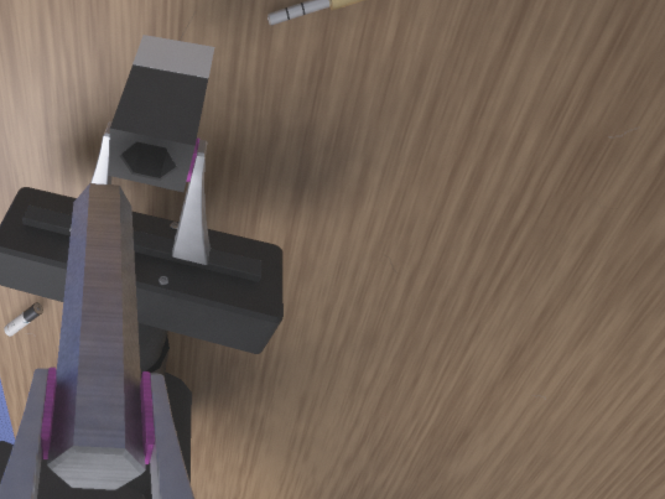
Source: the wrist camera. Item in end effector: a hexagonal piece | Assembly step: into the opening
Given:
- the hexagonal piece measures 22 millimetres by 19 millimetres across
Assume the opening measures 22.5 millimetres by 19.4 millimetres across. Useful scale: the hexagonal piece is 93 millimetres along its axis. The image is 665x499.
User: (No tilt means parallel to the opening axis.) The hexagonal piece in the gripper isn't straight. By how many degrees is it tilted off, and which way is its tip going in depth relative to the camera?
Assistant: 18°, tip away from the camera

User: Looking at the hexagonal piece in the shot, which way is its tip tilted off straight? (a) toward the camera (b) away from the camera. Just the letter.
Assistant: b

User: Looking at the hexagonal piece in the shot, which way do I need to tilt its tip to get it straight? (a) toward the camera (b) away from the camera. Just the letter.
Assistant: a

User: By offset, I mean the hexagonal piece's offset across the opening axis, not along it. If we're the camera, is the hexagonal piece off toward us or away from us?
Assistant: away from us

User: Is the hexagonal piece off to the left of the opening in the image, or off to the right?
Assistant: It's off to the left.

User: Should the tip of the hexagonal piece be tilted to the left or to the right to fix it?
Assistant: The tip should be tilted to the right.
